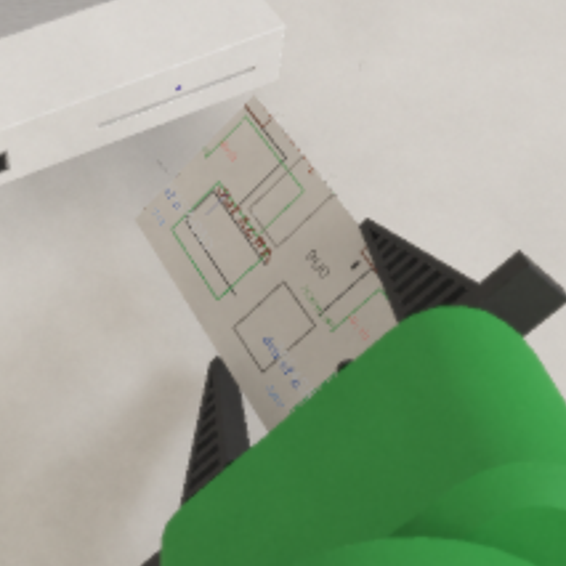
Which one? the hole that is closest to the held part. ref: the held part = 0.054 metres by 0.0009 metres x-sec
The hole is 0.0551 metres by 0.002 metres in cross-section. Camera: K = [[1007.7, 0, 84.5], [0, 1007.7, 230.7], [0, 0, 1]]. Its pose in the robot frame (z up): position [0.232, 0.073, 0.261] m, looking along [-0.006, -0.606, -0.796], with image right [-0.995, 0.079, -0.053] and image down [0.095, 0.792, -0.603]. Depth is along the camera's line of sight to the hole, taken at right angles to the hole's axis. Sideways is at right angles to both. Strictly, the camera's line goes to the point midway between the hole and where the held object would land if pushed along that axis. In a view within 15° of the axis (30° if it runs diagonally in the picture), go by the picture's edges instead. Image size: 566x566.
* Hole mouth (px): (178, 97)
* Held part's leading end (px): (193, 159)
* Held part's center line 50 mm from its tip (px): (279, 280)
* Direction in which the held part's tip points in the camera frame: [-0.41, -0.71, 0.57]
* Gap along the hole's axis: 20.1 mm
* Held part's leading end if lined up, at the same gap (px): (209, 139)
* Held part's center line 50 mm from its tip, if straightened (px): (279, 280)
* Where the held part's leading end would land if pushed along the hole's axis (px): (162, 116)
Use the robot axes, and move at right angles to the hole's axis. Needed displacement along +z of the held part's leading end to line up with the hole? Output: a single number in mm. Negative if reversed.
6.1
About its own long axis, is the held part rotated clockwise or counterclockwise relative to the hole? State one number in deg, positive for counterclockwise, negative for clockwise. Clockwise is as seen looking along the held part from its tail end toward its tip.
43
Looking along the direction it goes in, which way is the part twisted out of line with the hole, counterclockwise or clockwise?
It's twisted 43° counterclockwise out of line.
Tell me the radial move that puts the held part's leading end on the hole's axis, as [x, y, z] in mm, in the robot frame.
[-5.0, -1.8, 6.1]
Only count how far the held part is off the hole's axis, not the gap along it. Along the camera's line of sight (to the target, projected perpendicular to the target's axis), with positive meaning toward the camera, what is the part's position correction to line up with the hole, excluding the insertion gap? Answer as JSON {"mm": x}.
{"mm": 3.3}
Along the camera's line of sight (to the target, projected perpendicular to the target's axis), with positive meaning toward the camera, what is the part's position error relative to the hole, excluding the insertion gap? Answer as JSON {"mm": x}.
{"mm": -3.3}
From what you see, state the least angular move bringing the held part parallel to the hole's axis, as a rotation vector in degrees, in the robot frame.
[0, 0, 0]
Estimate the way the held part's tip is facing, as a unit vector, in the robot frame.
[0.34, -0.94, 0.00]
